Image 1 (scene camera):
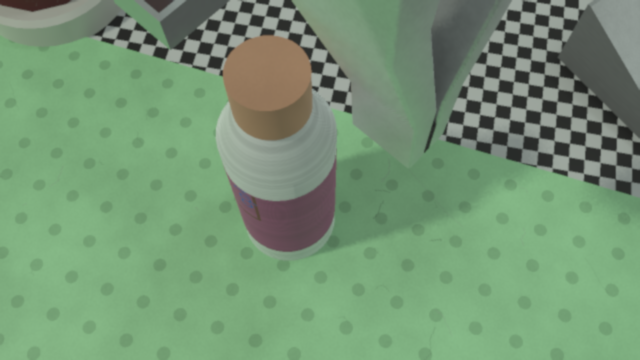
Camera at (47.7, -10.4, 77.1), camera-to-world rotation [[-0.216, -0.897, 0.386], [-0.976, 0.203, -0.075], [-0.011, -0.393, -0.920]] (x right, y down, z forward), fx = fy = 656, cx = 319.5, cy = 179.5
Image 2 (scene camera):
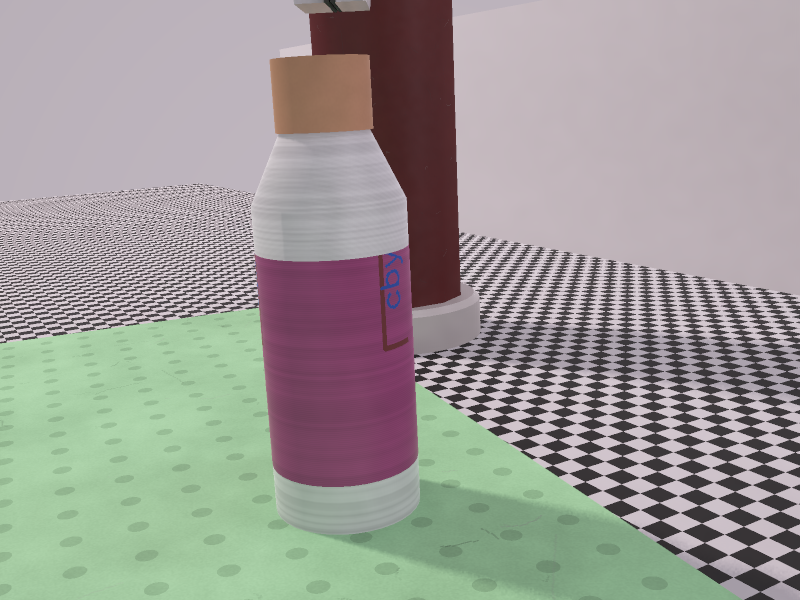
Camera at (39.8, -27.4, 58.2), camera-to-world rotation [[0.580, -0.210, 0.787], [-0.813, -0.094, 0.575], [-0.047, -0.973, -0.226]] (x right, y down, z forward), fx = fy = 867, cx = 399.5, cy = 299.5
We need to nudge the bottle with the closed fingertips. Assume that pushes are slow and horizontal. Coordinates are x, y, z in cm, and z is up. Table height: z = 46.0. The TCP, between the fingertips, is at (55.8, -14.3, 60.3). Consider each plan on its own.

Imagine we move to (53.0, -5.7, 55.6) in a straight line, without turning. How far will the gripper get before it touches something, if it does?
All the way

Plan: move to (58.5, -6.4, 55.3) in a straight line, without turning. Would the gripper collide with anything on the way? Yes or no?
Yes

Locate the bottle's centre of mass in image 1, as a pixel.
(282, 170)

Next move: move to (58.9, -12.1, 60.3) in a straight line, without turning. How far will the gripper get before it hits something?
All the way
